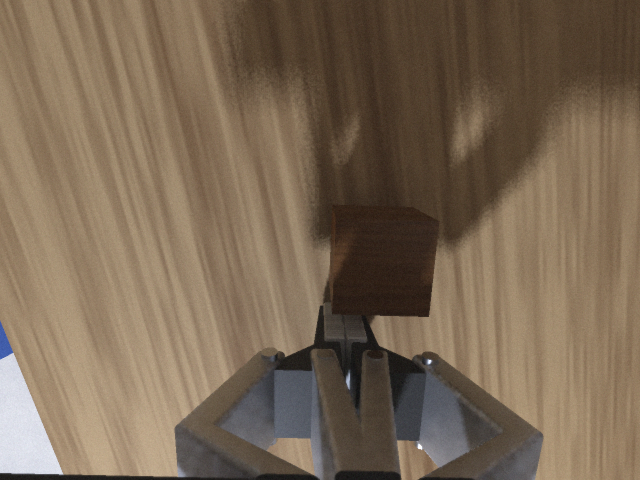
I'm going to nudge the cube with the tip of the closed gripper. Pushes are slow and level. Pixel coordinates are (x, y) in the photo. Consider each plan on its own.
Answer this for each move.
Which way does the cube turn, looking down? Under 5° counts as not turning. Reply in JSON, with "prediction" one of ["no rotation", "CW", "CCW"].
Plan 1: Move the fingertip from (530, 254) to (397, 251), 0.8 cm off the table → {"prediction": "no rotation"}
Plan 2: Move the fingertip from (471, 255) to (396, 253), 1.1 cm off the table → {"prediction": "no rotation"}
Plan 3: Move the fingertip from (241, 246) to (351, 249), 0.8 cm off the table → {"prediction": "no rotation"}
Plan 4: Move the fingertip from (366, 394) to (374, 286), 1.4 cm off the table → {"prediction": "no rotation"}
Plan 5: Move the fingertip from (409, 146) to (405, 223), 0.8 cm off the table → {"prediction": "CW"}
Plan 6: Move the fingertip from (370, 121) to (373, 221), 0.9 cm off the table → {"prediction": "no rotation"}
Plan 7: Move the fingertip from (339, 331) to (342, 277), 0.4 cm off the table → {"prediction": "CW"}
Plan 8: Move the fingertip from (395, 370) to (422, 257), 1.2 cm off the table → {"prediction": "CCW"}
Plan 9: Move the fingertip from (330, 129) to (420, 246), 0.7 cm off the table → {"prediction": "CW"}
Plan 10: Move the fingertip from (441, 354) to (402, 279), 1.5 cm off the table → {"prediction": "CCW"}
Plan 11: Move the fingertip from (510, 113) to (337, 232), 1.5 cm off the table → {"prediction": "CCW"}
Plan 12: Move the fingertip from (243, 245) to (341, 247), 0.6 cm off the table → {"prediction": "no rotation"}
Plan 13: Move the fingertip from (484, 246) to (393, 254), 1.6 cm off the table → {"prediction": "no rotation"}
